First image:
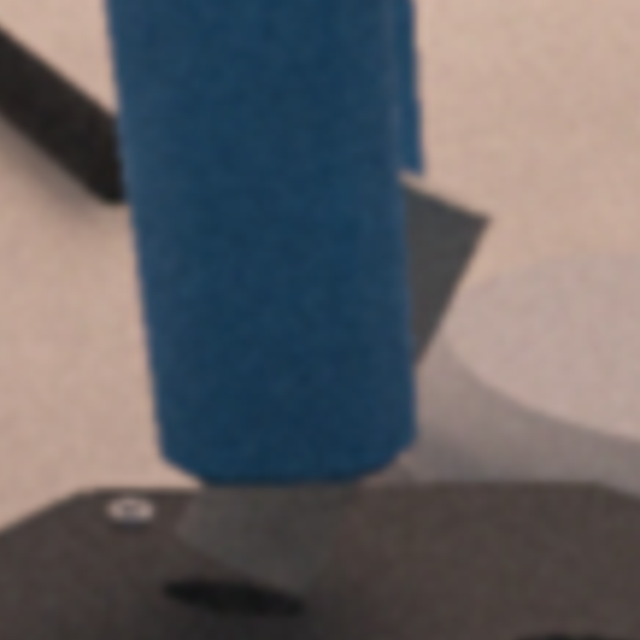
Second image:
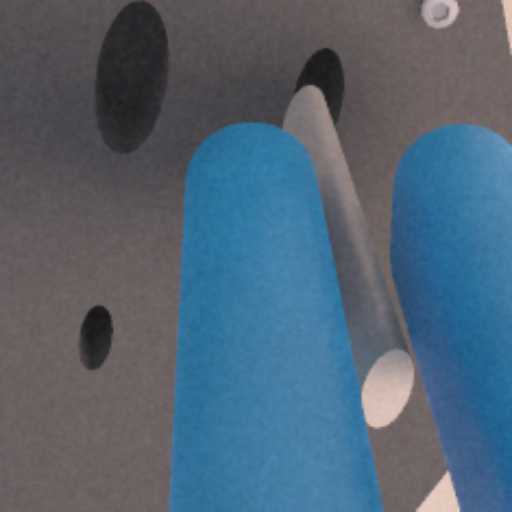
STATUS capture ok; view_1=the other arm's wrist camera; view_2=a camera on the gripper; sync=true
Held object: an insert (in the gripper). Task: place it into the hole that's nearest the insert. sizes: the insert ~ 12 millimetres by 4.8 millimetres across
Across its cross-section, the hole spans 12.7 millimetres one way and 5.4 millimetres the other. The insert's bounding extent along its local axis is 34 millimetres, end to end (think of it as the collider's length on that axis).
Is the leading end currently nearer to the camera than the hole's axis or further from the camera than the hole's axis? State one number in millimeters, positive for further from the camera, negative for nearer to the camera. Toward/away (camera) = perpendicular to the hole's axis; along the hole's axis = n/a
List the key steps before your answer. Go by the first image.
The first image: leading end at (244, 562), hole at (233, 598)
The second image: leading end at (304, 126), hole at (317, 102)
Let g be the gap along the axis, d the offset away from the first image's camera, and s the offset to the right in the first image
s ≈ 0.7 mm
In the first image it looks 3.0 mm out along the axis: 0.88 g + 0.47 d = 3.0
In the second image it looks -1.9 mm across the axis (right is positive): 0.99 d - 0.15 s = -1.9
Solving: g = 4.4 mm, d = -1.8 mm
=> -1.8

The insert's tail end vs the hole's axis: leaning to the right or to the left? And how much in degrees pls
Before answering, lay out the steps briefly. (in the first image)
Leading end at (244, 562)
30 mm back along its center line: (400, 232)
If it were straight, that would be at (262, 215)
The difference has a component of 139.9 px to the right
At about 13.01 px/mm, that's 139.9 / 13.01 = 10.8 mm
Its tail end leans asin(10.8 / 30) = 21° that way, so its leading end points to the left
=> 21° right

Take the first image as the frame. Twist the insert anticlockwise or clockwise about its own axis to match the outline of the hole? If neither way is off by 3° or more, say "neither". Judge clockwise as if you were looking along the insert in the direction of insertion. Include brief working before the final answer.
Across its leading end, its midline runs from (179, 533) to (308, 591)
Matched to the hole, that would run from (181, 531) to (307, 594)
So it's rolled about 8° anticlockwise
=> Clockwise

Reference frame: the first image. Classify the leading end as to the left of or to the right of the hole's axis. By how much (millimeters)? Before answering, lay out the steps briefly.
Leading end at (244, 562), hole at (233, 598)
Gap along the axis ≈ 4.3 mm
Pushed straight in, it lands at (241, 608)
Its miss has a component of 8.5 px to the right
Scale that way ≈ 11.98 px/mm
Offset = 8.5 / 11.98 = 0.7 mm
=> 0.7 mm right

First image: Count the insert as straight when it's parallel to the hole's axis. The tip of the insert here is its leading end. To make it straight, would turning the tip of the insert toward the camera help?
No

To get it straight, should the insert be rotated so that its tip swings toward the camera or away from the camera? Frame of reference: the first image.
Away from the camera
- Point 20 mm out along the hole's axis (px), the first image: (245, 378)
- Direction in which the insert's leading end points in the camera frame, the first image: [-0.38, 0.84, 0.38]
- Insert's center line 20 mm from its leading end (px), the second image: (349, 271)
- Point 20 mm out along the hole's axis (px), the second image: (336, 186)
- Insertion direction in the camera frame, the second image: [-0.06, -0.44, 0.90]
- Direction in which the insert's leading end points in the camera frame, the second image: [-0.20, -0.72, 0.67]
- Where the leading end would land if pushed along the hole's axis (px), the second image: (301, 110)

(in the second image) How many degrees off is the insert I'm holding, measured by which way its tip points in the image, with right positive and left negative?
-4°

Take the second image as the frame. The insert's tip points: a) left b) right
a
